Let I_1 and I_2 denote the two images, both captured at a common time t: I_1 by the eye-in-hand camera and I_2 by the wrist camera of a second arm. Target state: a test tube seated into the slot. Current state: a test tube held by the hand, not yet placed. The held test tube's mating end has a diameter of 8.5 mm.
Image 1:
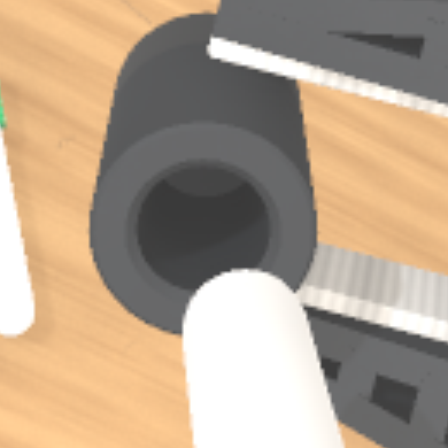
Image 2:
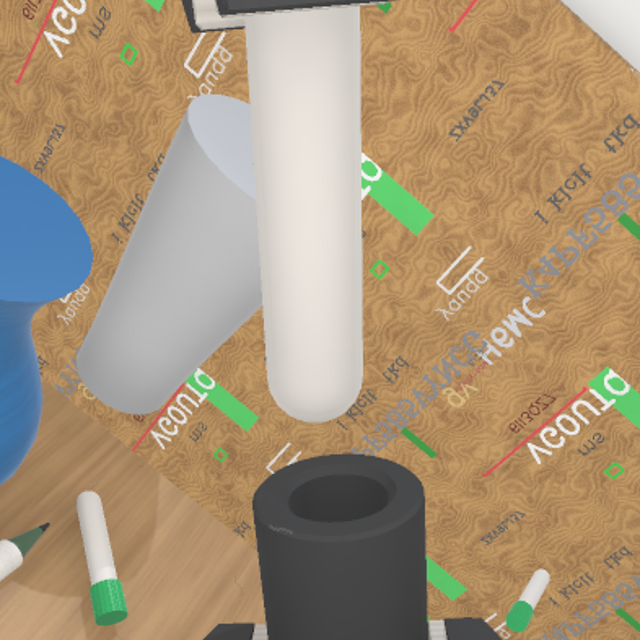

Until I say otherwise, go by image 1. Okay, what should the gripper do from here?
Tilt the test tube's back end 3.7 deg to the left, pivoting on its tip. Move the test tube 0.27 cm to the left and 0.19 cm toward the viewer. Then slide it straight in.
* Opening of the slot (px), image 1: (203,233)
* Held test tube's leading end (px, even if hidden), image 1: (240,310)
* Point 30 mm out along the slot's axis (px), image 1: (198,422)
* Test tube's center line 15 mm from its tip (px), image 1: (259,402)
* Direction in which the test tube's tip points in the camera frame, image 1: [-0.08, -0.21, 0.98]
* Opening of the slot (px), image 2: (338,491)
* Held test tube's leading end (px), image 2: (316,416)
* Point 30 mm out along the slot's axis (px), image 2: (315,179)
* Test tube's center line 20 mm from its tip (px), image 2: (308,195)
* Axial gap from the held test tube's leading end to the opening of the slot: 0.95 cm
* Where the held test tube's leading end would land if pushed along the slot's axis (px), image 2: (323,507)
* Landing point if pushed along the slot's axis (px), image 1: (239,258)

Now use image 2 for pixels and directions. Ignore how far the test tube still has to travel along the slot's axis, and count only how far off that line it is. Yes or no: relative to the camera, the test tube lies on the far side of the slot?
No

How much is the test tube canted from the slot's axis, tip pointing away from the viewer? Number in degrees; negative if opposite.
+3.4

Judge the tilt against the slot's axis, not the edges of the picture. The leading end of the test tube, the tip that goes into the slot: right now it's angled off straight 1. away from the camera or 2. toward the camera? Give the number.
1

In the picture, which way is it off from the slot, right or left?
left

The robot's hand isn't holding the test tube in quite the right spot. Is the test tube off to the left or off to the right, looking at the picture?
It's off to the left.
